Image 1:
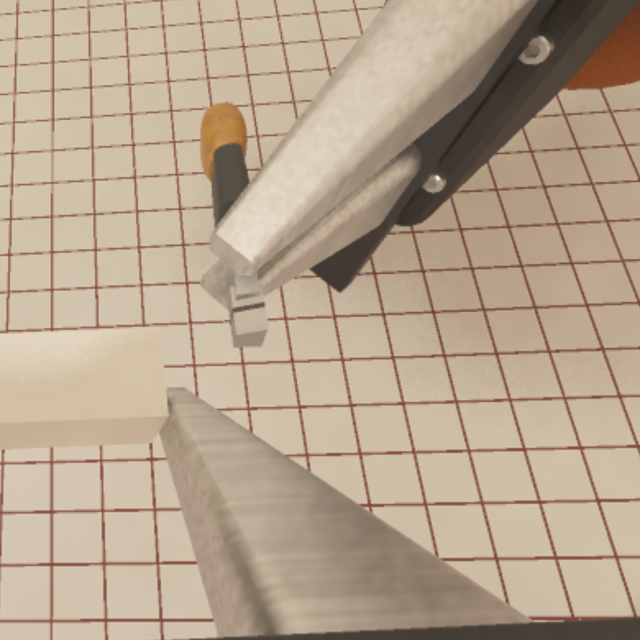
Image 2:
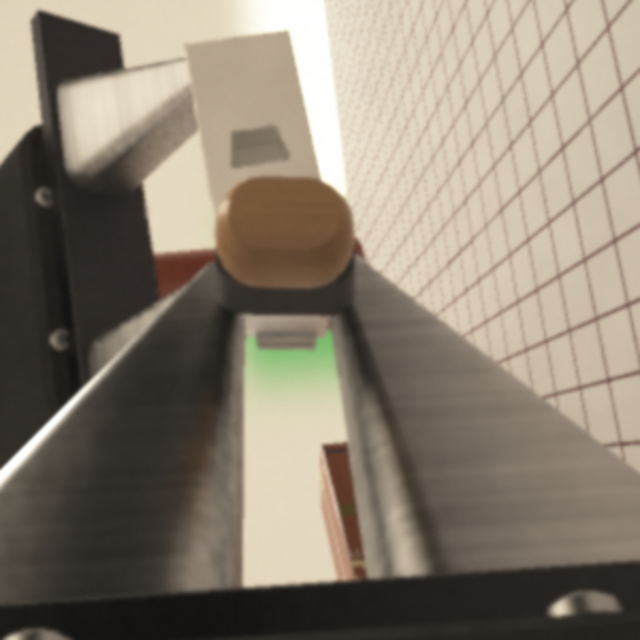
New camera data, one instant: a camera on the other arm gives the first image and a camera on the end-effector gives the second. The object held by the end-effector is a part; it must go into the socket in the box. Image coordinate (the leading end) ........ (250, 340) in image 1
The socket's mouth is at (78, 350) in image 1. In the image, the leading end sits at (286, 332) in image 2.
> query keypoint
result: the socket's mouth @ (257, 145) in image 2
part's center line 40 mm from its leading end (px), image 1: (224, 158)
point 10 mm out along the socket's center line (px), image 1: (76, 301)
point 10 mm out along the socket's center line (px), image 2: (255, 114)
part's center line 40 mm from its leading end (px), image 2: (285, 246)
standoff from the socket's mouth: 0 mm
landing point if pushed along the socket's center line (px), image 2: (286, 333)
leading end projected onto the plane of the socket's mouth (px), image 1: (250, 341)
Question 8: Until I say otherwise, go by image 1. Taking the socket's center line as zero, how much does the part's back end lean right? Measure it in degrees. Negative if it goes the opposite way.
1
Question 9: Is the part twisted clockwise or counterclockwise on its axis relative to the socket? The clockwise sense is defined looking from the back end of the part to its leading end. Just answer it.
clockwise
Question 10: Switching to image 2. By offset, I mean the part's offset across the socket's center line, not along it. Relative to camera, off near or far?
Near
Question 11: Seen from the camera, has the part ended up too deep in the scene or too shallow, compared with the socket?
Too shallow
